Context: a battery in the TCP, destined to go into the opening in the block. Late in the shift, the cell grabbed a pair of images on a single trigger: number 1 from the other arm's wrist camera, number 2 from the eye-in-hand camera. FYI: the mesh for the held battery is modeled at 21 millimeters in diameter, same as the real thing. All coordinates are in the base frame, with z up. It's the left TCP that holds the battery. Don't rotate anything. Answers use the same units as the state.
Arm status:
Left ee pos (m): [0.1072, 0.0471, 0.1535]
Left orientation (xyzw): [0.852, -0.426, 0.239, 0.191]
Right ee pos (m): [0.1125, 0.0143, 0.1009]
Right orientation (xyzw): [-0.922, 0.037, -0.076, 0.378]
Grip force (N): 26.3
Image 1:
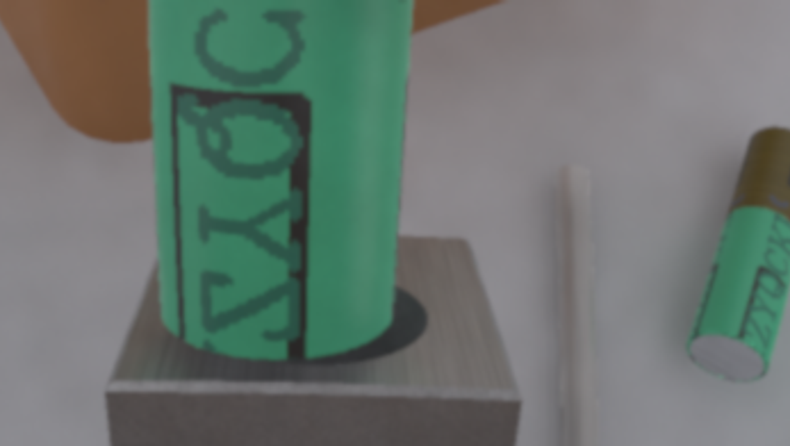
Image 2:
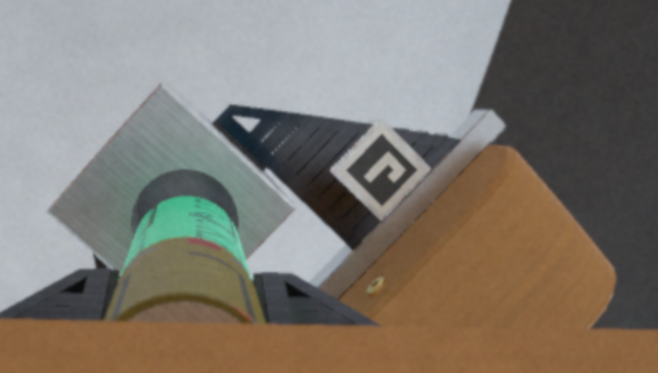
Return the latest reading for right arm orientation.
[-0.922, 0.037, -0.076, 0.378]
